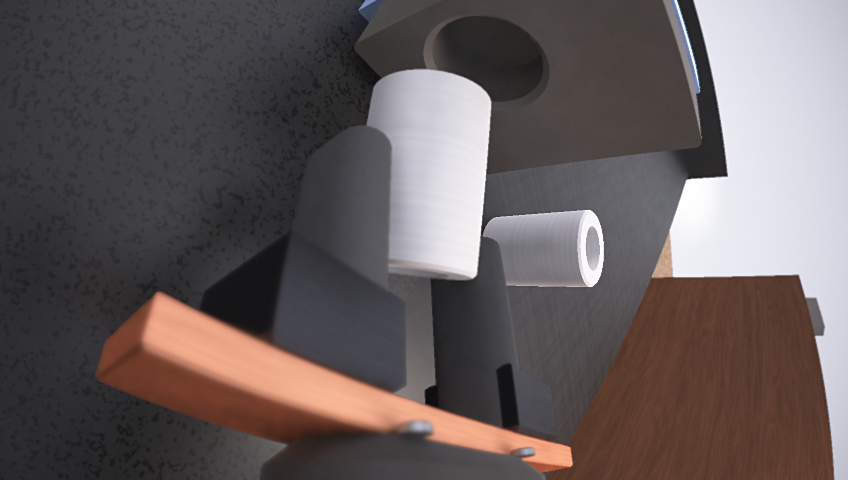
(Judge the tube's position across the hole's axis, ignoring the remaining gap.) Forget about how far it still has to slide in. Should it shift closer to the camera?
Yes
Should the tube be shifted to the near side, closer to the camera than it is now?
Yes
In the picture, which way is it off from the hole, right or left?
left
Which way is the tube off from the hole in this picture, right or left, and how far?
Left, 10 mm
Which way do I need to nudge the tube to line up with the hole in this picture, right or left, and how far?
Right, 10 mm
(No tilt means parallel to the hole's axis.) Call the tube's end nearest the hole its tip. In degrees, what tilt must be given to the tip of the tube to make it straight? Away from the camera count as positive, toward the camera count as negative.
+13°
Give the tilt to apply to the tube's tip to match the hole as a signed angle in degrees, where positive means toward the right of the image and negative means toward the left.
+12°
